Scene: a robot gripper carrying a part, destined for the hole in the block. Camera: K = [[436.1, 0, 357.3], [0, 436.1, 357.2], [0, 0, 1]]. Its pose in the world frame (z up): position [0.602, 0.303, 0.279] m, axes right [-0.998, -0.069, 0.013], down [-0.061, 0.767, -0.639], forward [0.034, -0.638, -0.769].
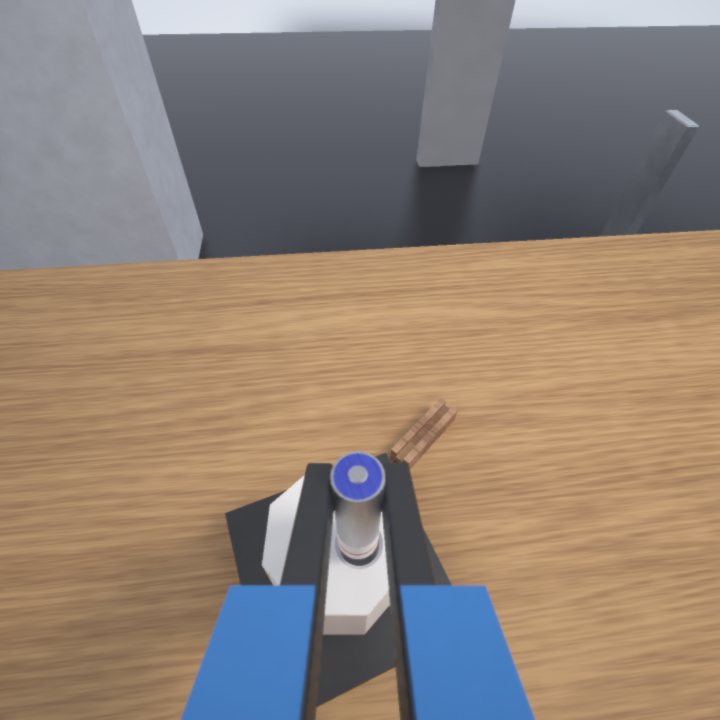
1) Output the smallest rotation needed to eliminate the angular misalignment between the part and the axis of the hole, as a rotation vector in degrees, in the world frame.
[0, -1, 0]
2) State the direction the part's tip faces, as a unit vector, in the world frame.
[-0.01, 0.00, -1.00]
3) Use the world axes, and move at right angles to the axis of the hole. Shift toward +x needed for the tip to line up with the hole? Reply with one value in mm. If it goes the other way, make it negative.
-0.7
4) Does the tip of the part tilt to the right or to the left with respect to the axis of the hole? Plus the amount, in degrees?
1° right
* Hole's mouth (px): (359, 543)
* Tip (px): (357, 537)
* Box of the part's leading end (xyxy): [337, 517, 378, 559]
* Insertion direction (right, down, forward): [-0.01, 0.64, 0.77]
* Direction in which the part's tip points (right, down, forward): [0.00, 0.64, 0.77]
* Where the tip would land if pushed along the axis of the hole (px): (357, 541)
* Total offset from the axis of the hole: 0.9 mm
